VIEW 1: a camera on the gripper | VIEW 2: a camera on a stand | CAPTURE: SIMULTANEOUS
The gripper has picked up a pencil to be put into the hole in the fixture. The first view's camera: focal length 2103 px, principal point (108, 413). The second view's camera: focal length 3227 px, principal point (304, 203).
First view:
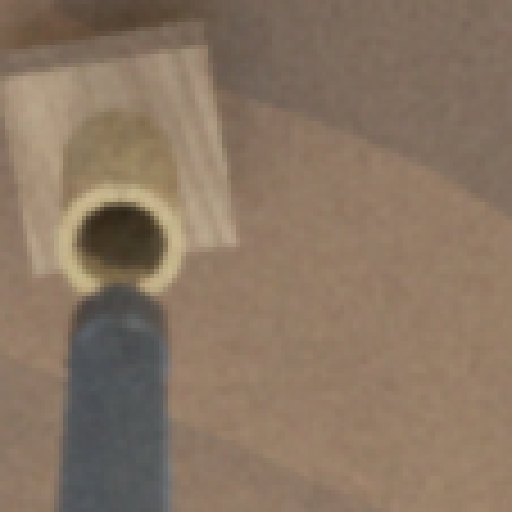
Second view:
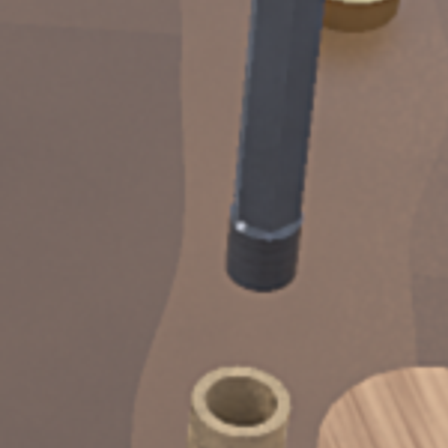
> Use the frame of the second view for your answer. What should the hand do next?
It's lined up and straight, so slide it straight in.
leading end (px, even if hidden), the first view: (119, 326)
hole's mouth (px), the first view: (120, 245)
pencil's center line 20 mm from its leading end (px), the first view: (117, 411)
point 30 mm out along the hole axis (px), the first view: (122, 363)
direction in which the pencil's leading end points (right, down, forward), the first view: [0.01, -0.37, 0.93]
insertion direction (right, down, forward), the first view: [0.00, -0.40, 0.92]
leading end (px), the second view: (260, 273)
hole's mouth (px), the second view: (241, 401)
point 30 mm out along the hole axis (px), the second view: (266, 216)
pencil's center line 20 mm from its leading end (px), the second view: (273, 145)
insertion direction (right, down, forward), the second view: [-0.11, 0.75, 0.66]
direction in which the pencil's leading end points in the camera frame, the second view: [-0.08, 0.73, 0.68]
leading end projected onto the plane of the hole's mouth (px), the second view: (243, 402)
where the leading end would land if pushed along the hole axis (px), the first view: (118, 246)
